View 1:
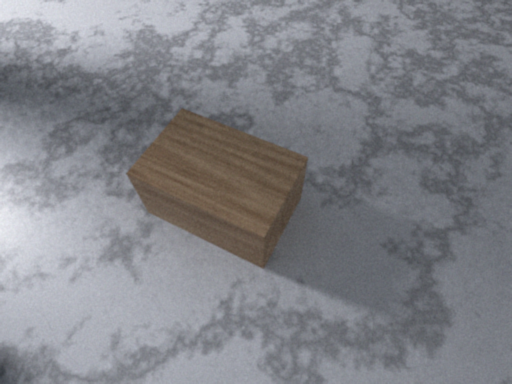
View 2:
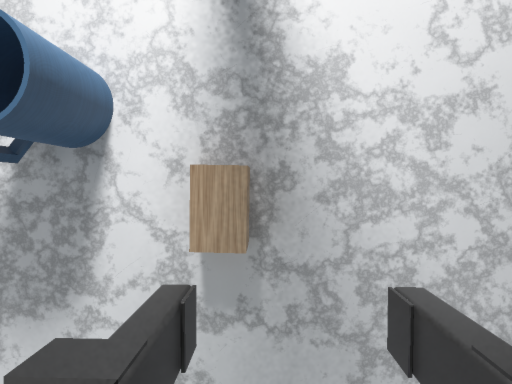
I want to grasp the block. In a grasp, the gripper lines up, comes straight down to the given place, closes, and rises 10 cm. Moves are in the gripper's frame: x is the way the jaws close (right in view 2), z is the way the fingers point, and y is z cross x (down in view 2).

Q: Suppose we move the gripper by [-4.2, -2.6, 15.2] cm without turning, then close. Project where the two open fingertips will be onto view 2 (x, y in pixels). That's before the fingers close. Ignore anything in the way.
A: [190, 209] and [268, 209]

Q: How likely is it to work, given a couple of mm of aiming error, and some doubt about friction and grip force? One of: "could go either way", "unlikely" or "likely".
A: likely
